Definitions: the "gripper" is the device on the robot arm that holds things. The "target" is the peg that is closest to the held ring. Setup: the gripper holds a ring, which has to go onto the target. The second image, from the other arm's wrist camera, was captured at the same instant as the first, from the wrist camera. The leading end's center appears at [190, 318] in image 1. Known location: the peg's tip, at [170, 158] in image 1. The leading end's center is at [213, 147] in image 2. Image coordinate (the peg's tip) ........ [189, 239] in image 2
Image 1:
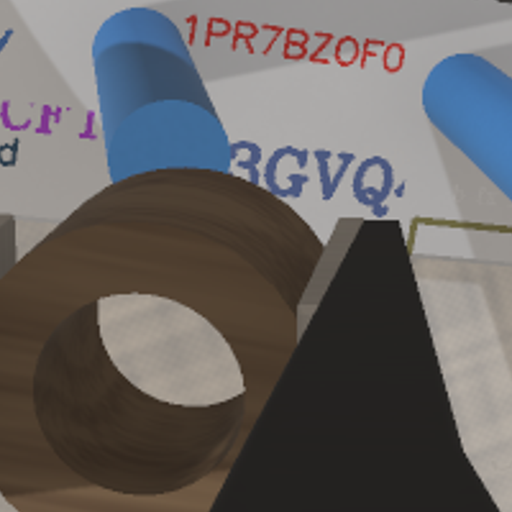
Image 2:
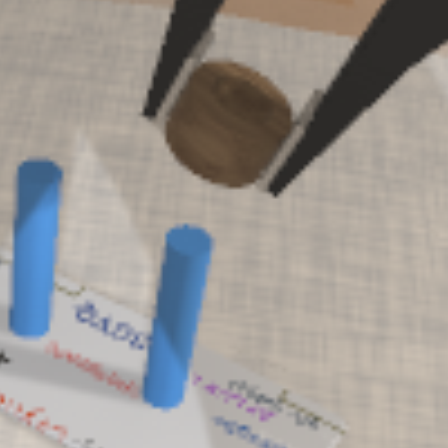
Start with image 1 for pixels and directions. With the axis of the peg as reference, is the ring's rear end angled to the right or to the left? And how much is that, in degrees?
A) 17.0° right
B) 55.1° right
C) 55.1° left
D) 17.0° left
D

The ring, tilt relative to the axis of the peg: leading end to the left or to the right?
right

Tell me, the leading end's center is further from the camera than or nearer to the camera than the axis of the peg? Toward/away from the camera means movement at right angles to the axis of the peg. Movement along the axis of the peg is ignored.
further

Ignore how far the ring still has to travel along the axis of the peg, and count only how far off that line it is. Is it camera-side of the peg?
No.

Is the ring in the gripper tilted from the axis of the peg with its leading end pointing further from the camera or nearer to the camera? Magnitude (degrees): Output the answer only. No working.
5.7° further

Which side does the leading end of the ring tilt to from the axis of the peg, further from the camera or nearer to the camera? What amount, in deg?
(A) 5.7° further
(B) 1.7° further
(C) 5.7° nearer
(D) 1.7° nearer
A

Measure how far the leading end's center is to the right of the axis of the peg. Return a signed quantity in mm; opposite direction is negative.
-2

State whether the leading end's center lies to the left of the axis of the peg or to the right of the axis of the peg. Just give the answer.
left

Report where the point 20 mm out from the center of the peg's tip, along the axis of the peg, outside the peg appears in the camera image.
[190, 228]

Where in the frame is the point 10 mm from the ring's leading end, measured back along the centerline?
[156, 368]

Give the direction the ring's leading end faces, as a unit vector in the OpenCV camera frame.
[0.02, -0.17, 0.99]

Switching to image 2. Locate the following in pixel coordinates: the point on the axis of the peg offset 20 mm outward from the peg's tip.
[202, 165]

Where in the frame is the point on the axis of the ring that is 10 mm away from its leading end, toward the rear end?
[233, 114]

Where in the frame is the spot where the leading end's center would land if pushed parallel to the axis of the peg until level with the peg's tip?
[200, 223]

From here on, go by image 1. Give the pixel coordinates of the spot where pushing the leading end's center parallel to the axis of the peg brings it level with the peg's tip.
[169, 233]
